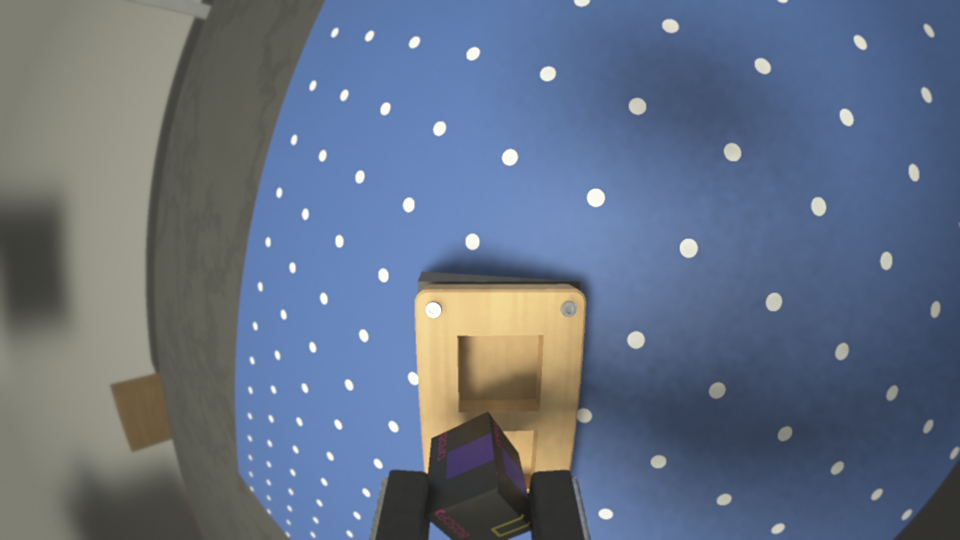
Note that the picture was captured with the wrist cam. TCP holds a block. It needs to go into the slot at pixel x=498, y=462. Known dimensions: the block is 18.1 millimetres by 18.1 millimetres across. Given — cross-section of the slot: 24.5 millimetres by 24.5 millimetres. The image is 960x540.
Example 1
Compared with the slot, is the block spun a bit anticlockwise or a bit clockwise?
anticlockwise

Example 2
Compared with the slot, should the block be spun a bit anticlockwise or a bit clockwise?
clockwise

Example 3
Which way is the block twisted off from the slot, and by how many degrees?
Counterclockwise, 30°

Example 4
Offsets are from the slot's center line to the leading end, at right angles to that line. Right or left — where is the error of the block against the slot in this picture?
Left

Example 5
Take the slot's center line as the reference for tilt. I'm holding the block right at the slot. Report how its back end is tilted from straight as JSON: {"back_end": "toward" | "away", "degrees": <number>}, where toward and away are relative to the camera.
{"back_end": "away", "degrees": 6}

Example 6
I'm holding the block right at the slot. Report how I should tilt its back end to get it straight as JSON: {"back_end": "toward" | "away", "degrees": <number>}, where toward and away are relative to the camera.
{"back_end": "toward", "degrees": 6}

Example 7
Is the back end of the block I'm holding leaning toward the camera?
No.

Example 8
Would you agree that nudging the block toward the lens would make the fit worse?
Yes

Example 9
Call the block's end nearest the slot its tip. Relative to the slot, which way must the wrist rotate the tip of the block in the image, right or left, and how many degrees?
Right, 3 degrees

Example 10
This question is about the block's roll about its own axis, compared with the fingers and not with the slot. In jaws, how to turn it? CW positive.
+30°

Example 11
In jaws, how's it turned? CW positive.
-30°

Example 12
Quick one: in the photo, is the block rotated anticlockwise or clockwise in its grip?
It's rotated anticlockwise in its grip.
